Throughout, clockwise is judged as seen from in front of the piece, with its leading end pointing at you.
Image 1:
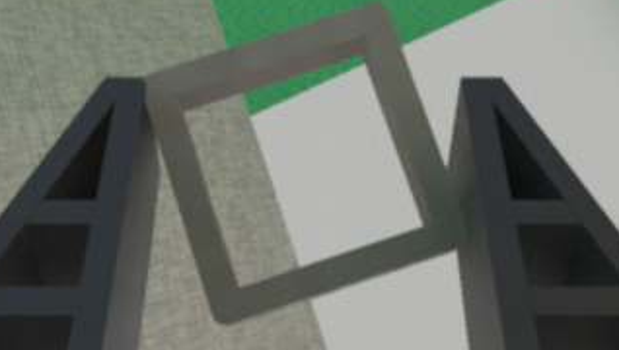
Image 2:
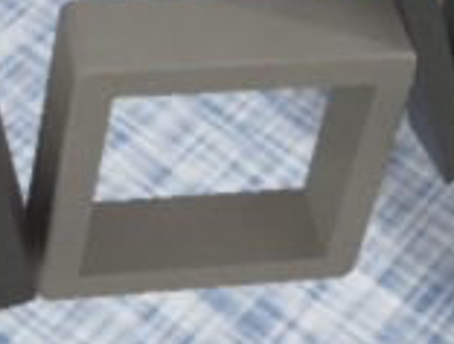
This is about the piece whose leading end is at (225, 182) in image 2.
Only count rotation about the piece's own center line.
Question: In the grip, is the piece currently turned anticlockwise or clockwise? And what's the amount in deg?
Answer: 18.5° clockwise
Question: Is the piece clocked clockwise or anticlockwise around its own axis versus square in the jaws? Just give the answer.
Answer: clockwise
